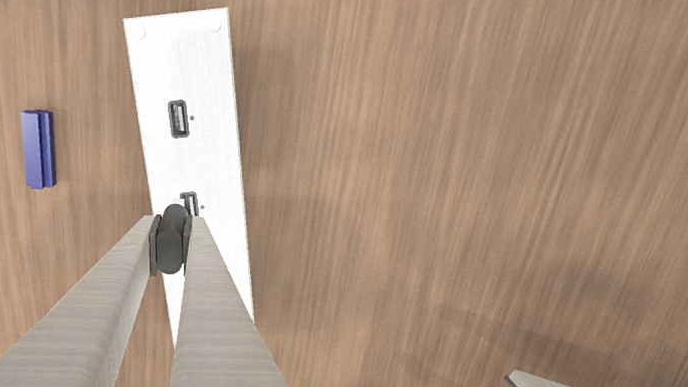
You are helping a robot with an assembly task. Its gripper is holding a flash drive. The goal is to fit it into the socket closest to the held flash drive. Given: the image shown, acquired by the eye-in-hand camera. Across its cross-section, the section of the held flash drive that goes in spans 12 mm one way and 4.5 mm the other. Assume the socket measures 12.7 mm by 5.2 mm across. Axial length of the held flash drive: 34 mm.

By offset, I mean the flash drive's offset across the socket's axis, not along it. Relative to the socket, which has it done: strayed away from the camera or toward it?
toward
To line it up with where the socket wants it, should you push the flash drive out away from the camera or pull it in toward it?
Push out
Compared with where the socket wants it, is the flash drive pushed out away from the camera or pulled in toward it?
Pulled in
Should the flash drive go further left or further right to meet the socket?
right
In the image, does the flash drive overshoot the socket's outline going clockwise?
Yes.
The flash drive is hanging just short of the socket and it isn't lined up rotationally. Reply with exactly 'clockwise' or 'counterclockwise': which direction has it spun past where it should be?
clockwise
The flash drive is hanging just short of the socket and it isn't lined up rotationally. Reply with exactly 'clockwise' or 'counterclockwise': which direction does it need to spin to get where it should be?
counterclockwise
